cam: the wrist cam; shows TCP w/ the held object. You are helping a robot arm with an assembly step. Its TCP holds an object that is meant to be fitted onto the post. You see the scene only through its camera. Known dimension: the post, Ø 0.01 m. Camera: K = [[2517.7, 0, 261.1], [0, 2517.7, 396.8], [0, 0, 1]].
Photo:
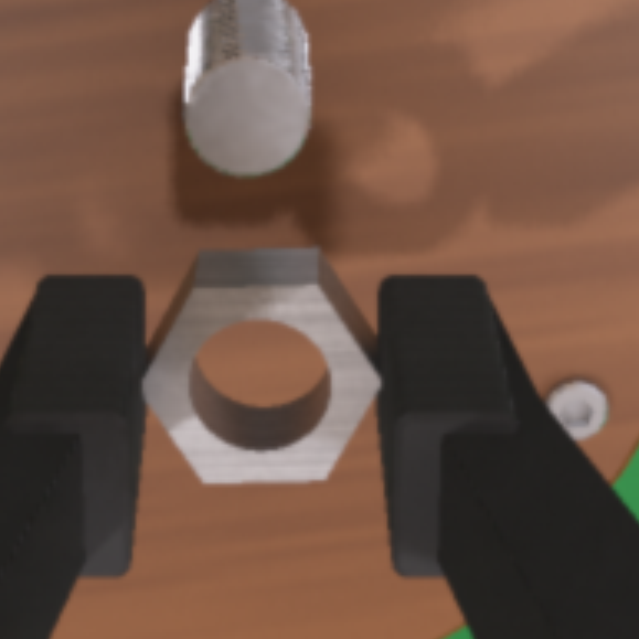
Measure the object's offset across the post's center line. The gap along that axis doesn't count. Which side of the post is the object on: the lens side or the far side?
the far side
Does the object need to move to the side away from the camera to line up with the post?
No
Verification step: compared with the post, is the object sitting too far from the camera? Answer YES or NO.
YES
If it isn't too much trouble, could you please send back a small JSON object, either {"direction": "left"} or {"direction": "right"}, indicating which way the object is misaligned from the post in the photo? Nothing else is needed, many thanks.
{"direction": "right"}
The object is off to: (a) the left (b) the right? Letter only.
b
